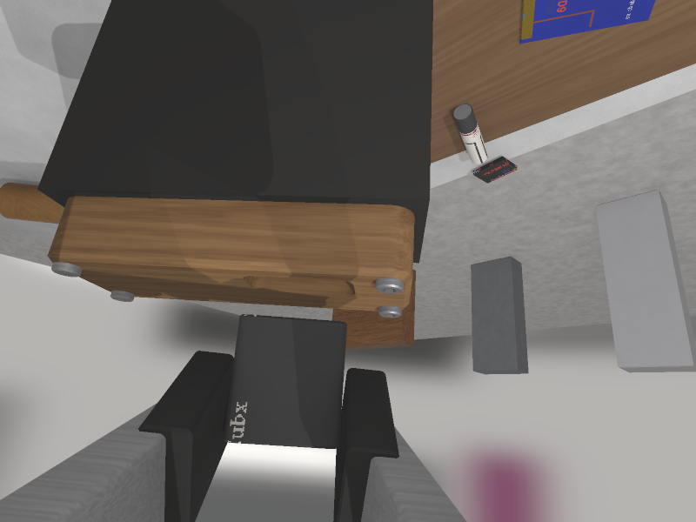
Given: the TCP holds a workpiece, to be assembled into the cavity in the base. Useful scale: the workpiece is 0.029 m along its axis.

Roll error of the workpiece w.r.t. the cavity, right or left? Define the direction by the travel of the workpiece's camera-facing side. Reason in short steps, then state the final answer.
Across its leading end, its midline runs from [244, 316] to [344, 323]
Matched to the cavity, that would run from [246, 316] to [344, 322]
So it's rolled about 10° right
Final answer: Right
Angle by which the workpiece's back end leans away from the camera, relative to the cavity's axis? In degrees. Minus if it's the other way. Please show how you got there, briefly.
If it were straight, the workpiece would be seen about 78° from end-on
It's seen about 84° from end-on
Its back end leans 84 - 78 = 6° away from the camera, so its leading end points toward the camera
Final answer: 6
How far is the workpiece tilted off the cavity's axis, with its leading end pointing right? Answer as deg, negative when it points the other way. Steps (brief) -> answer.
Leading end at [294, 319]
20 mm back along its center line: [286, 401]
If it were straight, that would be at [284, 401]
The difference has a component of 2.6 px right
At about 4.15 px/mm, that's 2.6 / 4.15 = 0.6 mm
Its back end leans asin(0.6 / 20) = 2° that way, so its leading end points left
Final answer: -2
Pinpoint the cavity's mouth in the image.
[300, 286]
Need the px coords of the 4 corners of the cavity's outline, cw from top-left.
[239, 275], [352, 280], [356, 296], [254, 290]
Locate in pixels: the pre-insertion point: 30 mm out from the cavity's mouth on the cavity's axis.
[284, 405]
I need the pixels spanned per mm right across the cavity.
3.8
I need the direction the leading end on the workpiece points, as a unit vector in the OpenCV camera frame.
[0.07, -0.97, 0.24]
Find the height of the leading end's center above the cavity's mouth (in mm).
9.1 mm
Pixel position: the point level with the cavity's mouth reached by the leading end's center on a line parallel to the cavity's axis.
[299, 285]
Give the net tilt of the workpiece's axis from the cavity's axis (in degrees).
7 degrees
